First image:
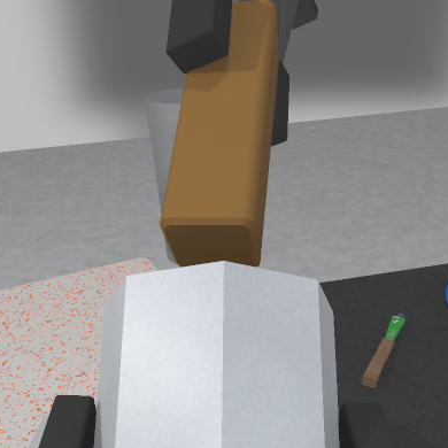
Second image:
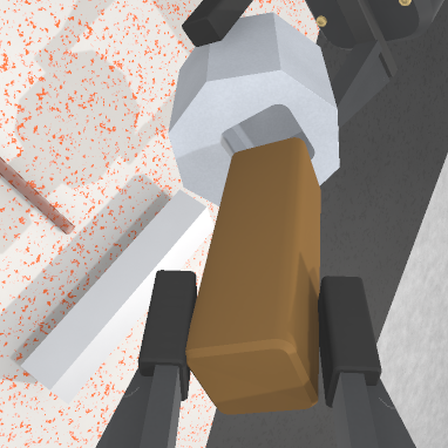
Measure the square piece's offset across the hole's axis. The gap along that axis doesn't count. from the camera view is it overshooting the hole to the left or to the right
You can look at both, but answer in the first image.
to the left
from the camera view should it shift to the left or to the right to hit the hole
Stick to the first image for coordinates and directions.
to the right
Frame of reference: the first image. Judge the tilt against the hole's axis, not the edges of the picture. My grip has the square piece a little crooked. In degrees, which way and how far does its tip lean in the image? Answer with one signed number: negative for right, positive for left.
6°
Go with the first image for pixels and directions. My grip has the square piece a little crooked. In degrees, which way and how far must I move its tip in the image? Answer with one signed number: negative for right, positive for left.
-6°
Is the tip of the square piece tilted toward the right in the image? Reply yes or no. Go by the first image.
no
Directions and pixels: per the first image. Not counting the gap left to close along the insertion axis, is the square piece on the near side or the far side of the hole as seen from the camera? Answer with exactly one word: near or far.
near
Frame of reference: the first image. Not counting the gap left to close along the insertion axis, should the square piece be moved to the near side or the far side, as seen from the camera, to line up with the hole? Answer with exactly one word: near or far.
far
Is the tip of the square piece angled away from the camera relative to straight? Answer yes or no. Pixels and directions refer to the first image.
no
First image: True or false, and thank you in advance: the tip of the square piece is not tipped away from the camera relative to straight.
True
